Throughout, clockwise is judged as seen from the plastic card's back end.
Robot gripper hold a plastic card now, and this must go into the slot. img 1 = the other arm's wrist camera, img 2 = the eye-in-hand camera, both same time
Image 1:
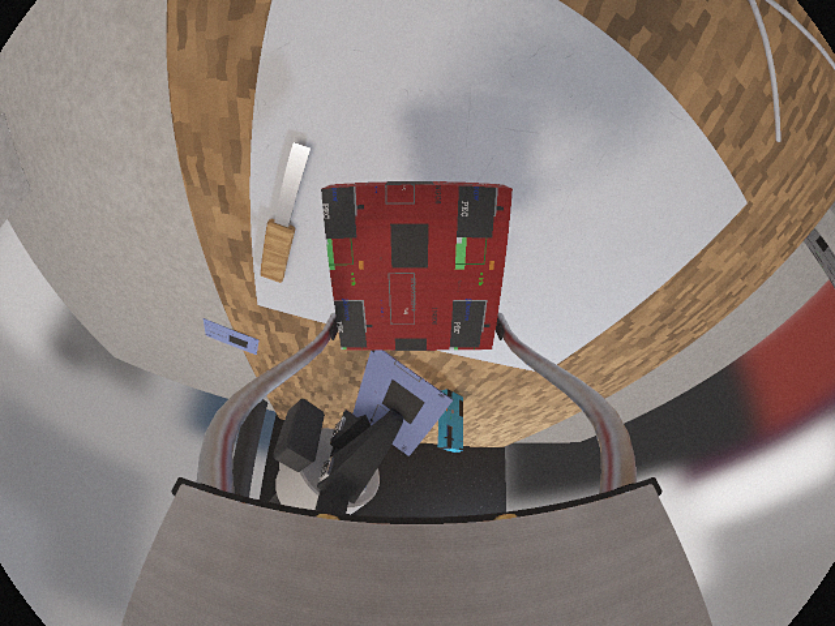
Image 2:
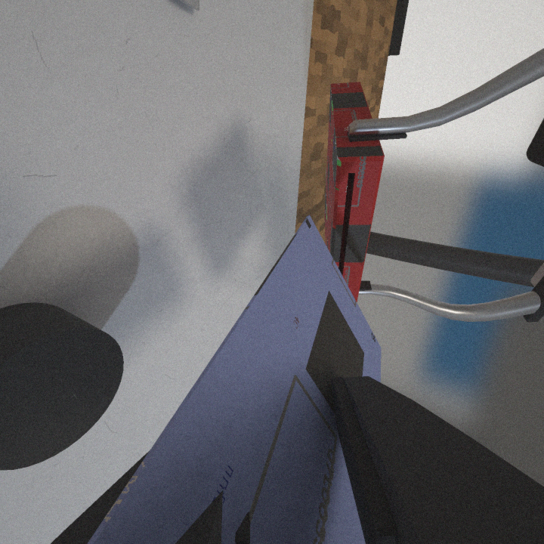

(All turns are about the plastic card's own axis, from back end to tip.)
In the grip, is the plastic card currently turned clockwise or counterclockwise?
counterclockwise
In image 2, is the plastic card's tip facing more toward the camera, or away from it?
away
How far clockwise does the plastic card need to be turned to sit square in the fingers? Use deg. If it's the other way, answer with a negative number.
+25.9
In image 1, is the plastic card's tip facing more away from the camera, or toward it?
toward
